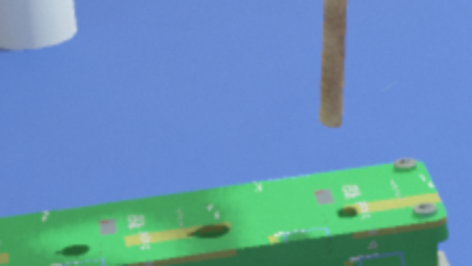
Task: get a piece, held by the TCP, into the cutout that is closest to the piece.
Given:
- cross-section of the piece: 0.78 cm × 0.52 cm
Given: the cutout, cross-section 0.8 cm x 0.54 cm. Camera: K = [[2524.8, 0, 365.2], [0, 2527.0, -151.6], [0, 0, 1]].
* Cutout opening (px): x=347, y=212
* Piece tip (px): x=330, y=122
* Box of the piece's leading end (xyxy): [318, 117, 342, 127]
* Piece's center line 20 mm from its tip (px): x=333, y=51
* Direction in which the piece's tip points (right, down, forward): [-0.04, 0.97, 0.25]
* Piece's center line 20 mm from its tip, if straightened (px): x=323, y=51
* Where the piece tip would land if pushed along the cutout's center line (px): x=339, y=213

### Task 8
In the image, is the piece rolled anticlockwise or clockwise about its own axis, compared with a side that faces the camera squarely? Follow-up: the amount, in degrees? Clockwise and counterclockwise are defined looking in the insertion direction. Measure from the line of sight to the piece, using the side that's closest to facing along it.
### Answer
Hard to tell from this view: probably between 14.0° anticlockwise and 49.0° anticlockwise. I'd look again from closer, or from another side.

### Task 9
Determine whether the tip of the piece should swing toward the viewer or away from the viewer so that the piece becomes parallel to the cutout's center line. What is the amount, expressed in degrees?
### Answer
1.3° toward

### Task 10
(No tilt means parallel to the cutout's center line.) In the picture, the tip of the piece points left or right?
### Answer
left

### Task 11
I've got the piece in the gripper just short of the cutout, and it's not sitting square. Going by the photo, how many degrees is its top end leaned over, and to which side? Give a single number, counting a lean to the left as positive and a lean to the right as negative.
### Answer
-7.5°

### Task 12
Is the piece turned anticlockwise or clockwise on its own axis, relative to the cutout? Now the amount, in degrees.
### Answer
Can't tell exactly from this view: probably between 3.0° anticlockwise and 37.0° anticlockwise. I'd look again from closer, or from another side.

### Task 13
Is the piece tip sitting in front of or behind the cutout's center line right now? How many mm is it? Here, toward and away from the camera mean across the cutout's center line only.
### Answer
0 mm
